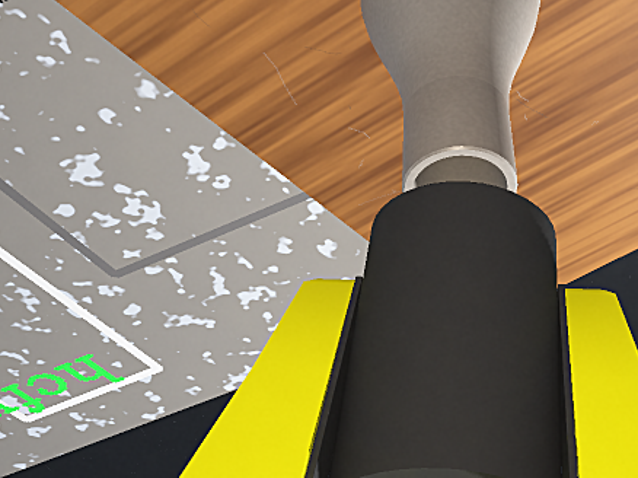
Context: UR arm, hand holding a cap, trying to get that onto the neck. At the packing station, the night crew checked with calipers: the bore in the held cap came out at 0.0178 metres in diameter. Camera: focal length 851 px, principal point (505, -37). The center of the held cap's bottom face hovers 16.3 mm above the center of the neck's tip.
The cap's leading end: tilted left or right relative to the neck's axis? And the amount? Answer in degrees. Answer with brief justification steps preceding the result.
Leading end at (463, 237)
20 mm back along its center line: (451, 414)
If it were straight, that would be at (472, 405)
The difference has a component of 21.9 px left
At about 10.23 px/mm, that's 21.9 / 10.23 = 2.1 mm
Its rear end leans asin(2.1 / 20) = 6° that way, so its leading end points right
Answer: 6° right
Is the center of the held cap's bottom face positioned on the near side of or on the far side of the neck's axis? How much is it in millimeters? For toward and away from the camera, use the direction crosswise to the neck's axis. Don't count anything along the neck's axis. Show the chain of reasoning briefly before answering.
Leading end at (463, 237), neck at (460, 189)
Gap along the axis ≈ 16.3 mm
Pushed straight on, it lands at (458, 136)
Its miss has a component of 52.2 px to the near side
Scale that way ≈ 5.16 px/mm
Offset = 52.2 / 5.16 = 10.1 mm
Answer: 10.1 mm to the near side
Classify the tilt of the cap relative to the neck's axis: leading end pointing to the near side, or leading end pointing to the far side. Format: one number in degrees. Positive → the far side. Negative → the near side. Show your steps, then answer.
If it were straight, the cap would be seen about 51° from end-on
It's seen about 56° from end-on
Its rear end leans 56 - 51 = 5° to the far side, so its leading end points to the near side
Answer: -5
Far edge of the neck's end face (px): (462, 227)
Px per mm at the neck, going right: 7.2
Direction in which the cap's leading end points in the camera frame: [0.02, -0.62, 0.78]
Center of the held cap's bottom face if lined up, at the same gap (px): (465, 290)
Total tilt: 8°
